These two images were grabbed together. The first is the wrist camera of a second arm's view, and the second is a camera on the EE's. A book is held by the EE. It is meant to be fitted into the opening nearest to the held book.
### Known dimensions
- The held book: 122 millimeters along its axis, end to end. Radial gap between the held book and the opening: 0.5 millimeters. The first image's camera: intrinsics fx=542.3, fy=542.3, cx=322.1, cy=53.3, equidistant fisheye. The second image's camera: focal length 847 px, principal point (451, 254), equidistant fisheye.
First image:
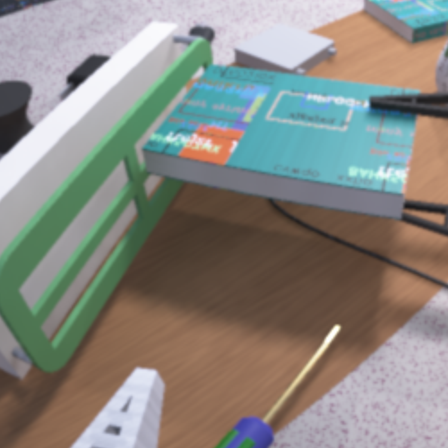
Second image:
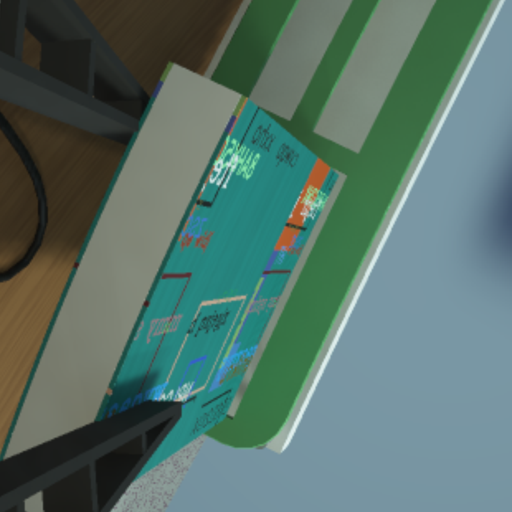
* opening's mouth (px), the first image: (176, 111)
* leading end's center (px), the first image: (181, 113)
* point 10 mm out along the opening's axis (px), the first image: (193, 114)
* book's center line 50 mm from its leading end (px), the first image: (269, 128)
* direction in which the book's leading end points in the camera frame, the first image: [-0.97, -0.11, 0.20]
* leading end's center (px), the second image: (257, 287)
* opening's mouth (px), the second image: (264, 287)
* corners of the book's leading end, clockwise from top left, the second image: (294, 153), (339, 175), (224, 418), (182, 396)
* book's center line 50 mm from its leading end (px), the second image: (214, 292)
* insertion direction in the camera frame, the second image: [-0.01, 0.01, 1.00]
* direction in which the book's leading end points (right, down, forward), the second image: [-0.01, 0.01, 1.00]
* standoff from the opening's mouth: 2.5 mm
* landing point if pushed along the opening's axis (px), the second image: (259, 287)
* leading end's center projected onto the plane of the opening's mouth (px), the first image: (177, 112)
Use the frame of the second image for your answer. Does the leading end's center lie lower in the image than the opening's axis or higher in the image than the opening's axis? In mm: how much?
0.0 mm
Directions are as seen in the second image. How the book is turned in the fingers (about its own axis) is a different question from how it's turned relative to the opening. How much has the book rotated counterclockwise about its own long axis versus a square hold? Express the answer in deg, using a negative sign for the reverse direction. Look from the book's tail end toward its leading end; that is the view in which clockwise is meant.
-26
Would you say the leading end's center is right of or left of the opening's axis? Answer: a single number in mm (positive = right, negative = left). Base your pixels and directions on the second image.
-1.6
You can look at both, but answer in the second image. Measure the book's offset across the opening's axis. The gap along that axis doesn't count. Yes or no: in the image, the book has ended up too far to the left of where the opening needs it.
Yes
